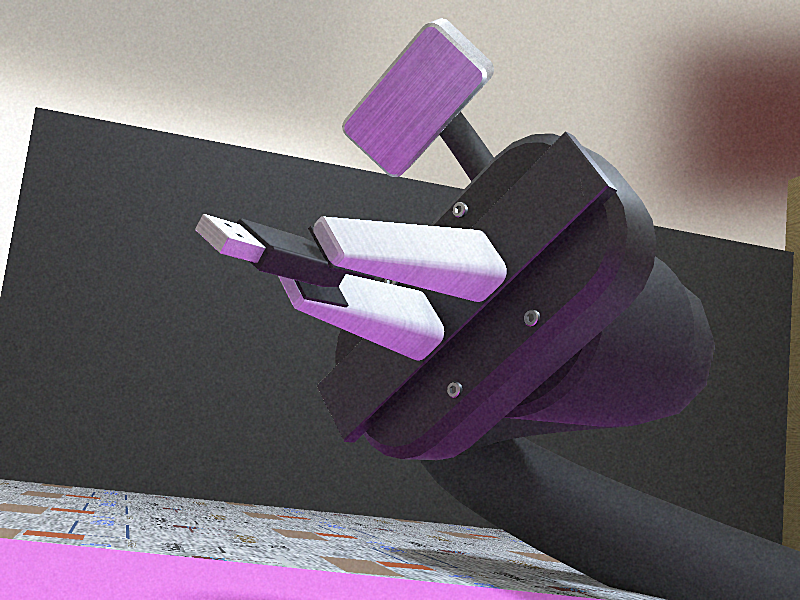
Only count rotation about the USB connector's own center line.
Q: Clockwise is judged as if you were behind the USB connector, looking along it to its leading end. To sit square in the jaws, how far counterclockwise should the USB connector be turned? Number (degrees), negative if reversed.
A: 18
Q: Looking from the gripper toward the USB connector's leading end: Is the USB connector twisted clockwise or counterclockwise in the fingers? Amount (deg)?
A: 18 degrees clockwise
